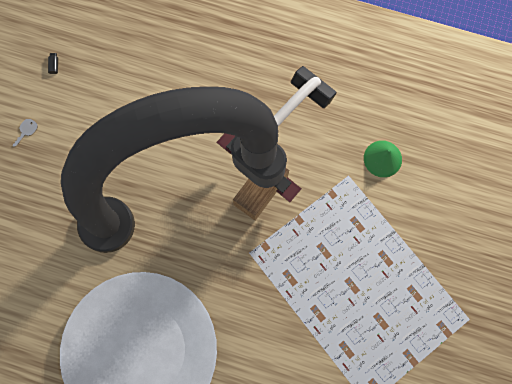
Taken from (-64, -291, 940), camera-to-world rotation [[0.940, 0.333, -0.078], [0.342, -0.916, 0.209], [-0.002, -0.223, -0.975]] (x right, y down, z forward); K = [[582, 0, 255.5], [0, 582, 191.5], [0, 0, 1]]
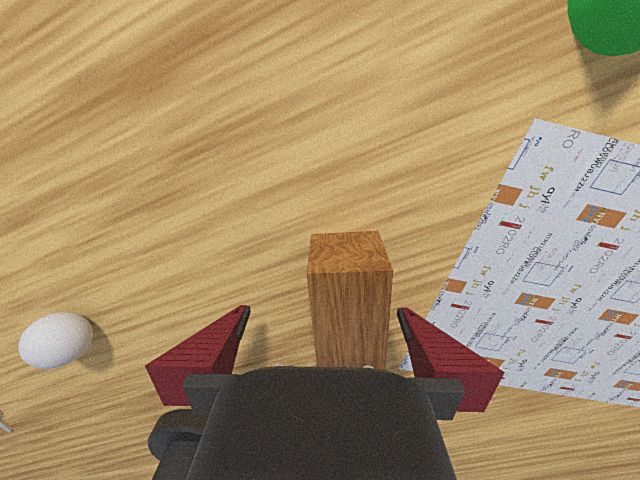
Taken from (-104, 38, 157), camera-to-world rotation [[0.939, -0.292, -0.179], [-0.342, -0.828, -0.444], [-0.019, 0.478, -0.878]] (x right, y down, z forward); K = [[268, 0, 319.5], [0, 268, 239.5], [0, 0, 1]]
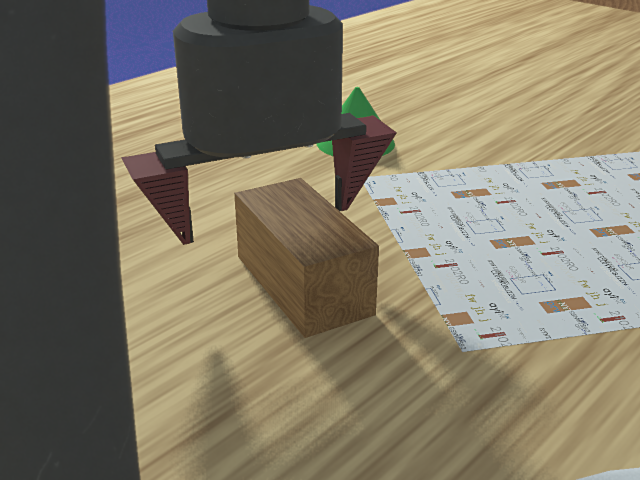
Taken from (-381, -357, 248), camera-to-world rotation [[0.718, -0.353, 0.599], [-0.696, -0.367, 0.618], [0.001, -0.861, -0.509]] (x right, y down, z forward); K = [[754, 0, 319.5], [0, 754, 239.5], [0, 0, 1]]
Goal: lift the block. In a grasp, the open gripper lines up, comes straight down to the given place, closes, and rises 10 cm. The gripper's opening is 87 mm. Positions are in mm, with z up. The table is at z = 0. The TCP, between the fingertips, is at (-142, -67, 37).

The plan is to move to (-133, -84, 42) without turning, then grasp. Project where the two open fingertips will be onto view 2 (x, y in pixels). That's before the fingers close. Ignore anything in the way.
(274, 330) and (419, 333)

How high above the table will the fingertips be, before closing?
42 mm

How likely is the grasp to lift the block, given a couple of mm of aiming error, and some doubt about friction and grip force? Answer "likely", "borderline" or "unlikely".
borderline

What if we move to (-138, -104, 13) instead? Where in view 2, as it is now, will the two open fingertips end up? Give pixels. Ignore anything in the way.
(286, 318) and (405, 320)

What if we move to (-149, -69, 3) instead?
(254, 278) and (376, 280)

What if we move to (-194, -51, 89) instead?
(97, 394) and (297, 398)

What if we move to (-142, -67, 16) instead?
(258, 286) and (389, 288)

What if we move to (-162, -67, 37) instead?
(222, 316) and (365, 318)
